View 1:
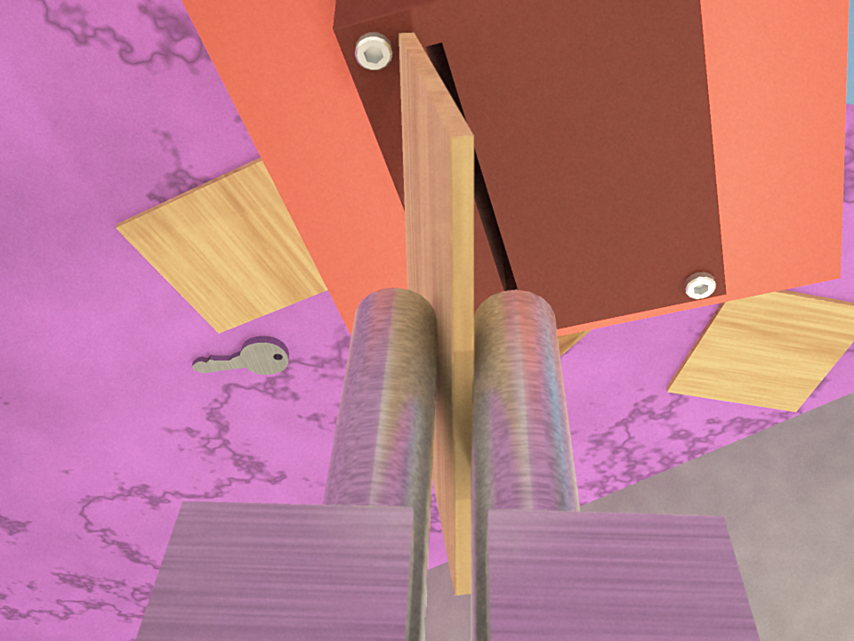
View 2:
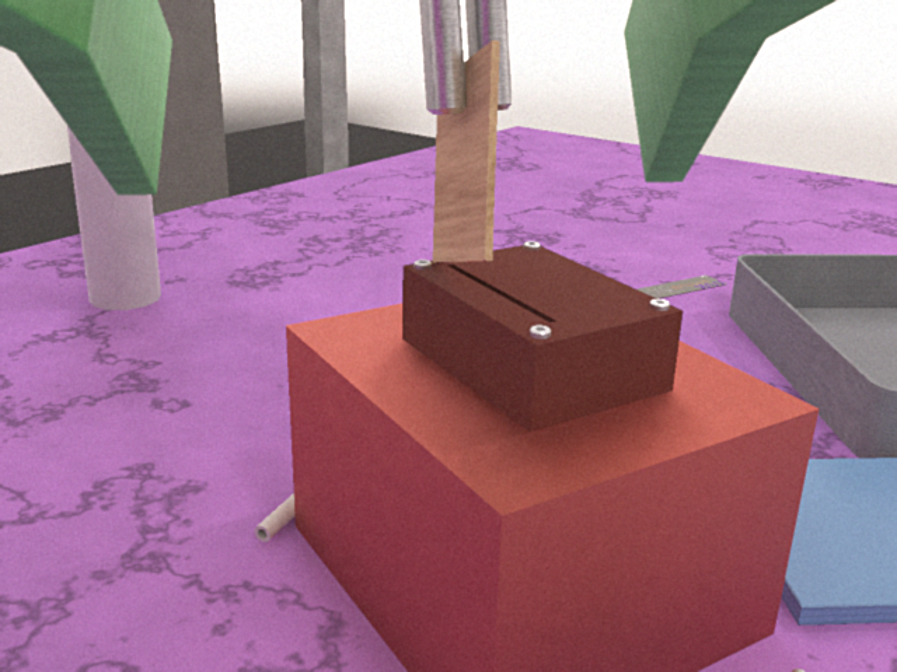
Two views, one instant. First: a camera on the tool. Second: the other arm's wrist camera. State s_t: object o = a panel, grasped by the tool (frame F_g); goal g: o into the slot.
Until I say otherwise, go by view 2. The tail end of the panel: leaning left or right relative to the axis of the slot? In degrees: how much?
Left, 0.3 deg
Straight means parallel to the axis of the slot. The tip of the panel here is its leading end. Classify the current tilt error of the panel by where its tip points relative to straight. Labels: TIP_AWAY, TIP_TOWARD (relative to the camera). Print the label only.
TIP_TOWARD
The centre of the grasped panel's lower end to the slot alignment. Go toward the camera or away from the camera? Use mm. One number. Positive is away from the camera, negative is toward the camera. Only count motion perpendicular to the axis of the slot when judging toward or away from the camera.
1
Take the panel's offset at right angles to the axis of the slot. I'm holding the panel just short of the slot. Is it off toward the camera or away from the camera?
It's off toward the camera.
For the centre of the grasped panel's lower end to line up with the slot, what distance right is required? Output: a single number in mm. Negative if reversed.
13
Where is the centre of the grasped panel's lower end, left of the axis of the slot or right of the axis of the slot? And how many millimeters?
Left, 13 mm
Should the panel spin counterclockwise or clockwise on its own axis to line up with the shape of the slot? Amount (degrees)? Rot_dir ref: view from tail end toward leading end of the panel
Counterclockwise, 16.2 deg
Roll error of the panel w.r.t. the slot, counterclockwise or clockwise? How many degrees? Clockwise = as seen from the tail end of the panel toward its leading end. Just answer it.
Clockwise, 16.2 deg
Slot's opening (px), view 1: (478, 187)
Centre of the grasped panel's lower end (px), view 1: (411, 209)
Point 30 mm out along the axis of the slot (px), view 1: (487, 294)
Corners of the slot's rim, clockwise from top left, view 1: (425, 46), (442, 42), (520, 298), (507, 301)
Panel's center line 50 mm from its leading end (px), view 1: (446, 332)
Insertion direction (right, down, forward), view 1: [-0.01, -0.71, 0.71]
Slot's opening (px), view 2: (497, 291)
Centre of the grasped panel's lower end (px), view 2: (459, 261)
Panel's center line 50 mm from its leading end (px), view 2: (464, 112)
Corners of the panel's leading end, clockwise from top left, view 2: (432, 262), (484, 260), (492, 260), (439, 263)
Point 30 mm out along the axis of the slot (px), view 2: (501, 206)
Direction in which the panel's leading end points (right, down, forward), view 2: [-0.03, 1.00, 0.06]
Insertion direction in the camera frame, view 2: [-0.02, 0.92, 0.39]
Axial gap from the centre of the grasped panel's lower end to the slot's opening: 10 mm
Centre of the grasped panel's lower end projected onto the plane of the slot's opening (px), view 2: (458, 290)
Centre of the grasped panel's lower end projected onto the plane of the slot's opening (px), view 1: (411, 175)
